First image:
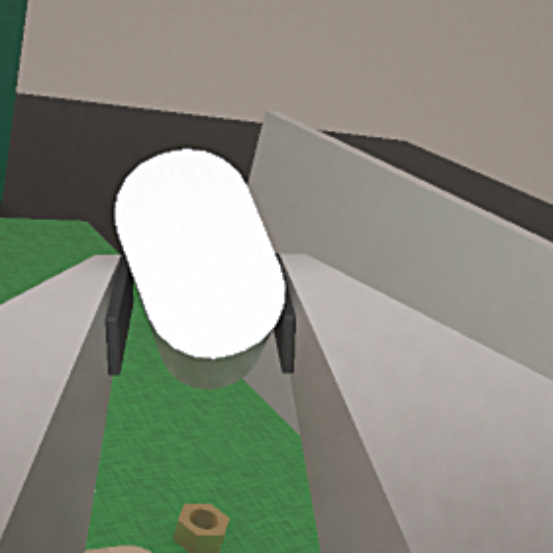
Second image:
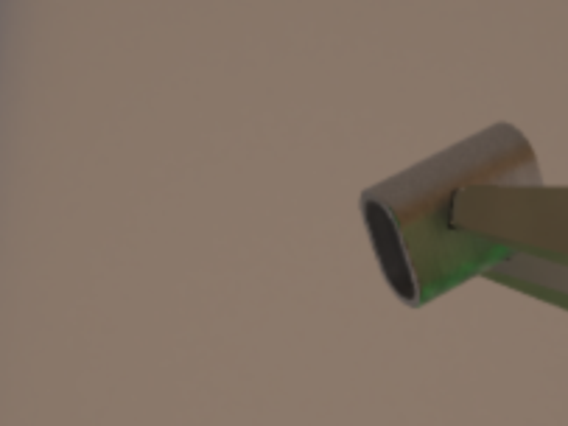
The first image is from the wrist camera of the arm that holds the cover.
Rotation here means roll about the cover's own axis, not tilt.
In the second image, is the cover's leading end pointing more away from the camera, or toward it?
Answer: Toward

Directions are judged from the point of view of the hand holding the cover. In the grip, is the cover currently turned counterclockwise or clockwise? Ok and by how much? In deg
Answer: 20° counterclockwise

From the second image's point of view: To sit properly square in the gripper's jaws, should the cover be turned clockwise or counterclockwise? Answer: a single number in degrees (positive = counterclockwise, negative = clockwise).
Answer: 20
